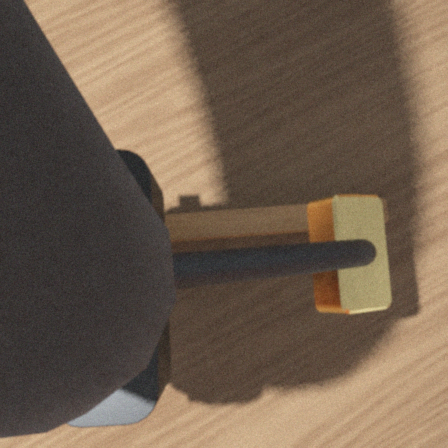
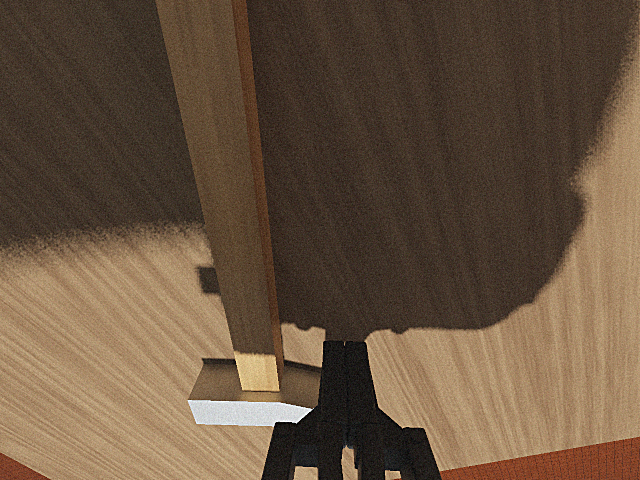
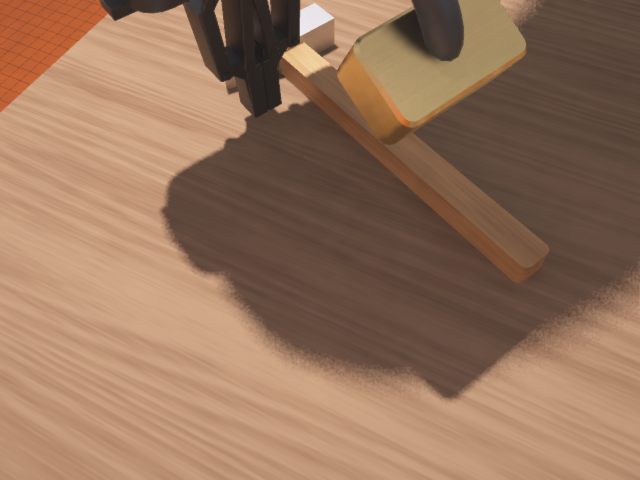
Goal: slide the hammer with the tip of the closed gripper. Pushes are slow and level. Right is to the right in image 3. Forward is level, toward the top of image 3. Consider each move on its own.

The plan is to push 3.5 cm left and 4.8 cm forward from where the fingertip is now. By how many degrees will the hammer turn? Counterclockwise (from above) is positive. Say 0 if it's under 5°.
-33

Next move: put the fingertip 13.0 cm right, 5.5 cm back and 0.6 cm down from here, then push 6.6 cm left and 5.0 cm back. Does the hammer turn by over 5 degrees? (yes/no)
yes

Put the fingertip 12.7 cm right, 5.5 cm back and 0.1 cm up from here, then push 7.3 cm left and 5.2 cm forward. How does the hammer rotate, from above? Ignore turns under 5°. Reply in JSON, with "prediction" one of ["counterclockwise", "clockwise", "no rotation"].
{"prediction": "clockwise"}

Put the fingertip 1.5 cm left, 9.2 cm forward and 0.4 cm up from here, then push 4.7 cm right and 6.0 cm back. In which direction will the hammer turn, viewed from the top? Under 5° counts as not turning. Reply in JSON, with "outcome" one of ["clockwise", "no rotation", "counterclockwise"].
{"outcome": "no rotation"}

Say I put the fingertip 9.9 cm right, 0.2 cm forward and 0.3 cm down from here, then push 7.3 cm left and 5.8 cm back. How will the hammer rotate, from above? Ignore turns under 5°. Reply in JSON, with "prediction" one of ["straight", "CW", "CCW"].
{"prediction": "CW"}

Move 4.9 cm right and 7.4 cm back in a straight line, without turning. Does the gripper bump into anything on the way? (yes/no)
no

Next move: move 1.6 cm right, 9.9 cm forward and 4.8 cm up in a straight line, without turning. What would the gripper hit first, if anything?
Nothing
